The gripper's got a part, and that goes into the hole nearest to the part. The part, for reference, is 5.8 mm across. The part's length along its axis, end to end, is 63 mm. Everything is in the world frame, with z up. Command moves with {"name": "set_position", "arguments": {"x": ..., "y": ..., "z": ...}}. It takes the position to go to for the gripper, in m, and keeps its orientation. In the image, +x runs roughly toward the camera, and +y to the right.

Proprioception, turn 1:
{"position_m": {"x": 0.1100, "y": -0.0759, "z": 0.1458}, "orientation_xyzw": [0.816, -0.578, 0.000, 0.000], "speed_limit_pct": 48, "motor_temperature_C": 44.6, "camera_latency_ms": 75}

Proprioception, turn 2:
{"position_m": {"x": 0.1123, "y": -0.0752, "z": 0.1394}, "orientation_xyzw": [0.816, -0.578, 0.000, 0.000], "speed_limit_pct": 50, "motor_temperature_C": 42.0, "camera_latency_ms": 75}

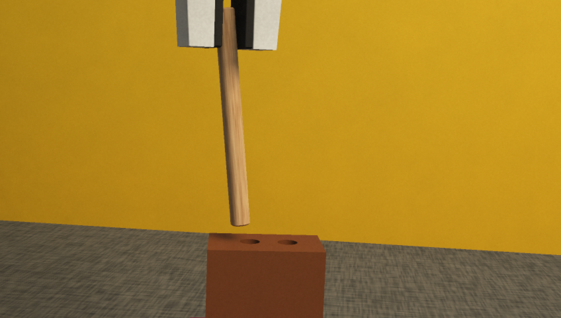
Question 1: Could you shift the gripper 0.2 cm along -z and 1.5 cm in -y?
{"name": "set_position", "arguments": {"x": 0.1123, "y": -0.0902, "z": 0.1374}}
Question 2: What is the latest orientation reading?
[0.816, -0.578, 0.000, 0.000]
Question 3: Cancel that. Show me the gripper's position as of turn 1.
{"x": 0.1100, "y": -0.0759, "z": 0.1458}
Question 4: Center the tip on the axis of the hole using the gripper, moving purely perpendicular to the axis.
{"name": "set_position", "arguments": {"x": 0.1126, "y": -0.0722, "z": 0.1394}}
